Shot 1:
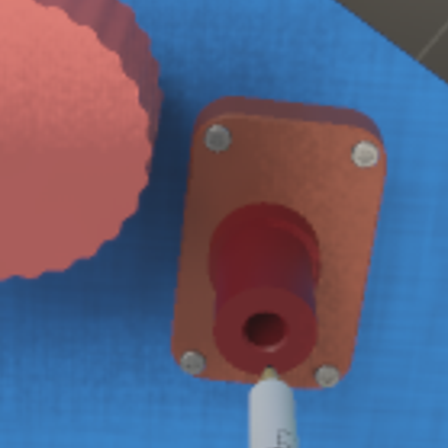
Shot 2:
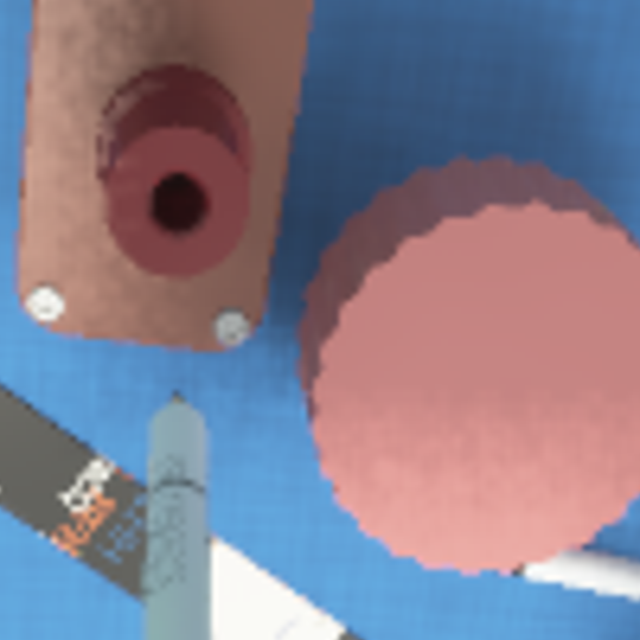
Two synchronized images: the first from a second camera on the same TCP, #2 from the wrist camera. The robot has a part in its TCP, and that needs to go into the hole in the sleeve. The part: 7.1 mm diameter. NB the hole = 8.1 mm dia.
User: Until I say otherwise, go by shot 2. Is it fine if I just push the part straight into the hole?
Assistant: No. Swing the part's back end 4° closer to the camera, pivoting on its leading end. Move the part 1.3 mm right and 14.8 mm closer to the camera. Then push it straight in.
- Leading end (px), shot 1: (269, 365)
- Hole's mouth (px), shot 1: (265, 332)
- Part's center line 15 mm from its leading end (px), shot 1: (272, 412)
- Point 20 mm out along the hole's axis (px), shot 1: (266, 389)
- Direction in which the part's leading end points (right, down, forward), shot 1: [-0.02, -0.38, 0.93]
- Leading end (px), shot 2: (178, 394)
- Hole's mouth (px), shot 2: (177, 204)
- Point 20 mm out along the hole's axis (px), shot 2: (179, 243)
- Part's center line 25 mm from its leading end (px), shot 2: (178, 483)
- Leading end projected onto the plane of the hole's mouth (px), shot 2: (174, 310)
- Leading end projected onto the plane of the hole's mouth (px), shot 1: (267, 266)

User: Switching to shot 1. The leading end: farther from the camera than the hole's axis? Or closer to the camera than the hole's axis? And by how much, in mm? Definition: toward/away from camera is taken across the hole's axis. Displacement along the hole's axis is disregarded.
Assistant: 14.9 mm closer

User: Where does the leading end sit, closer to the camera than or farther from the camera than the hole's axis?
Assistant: Closer
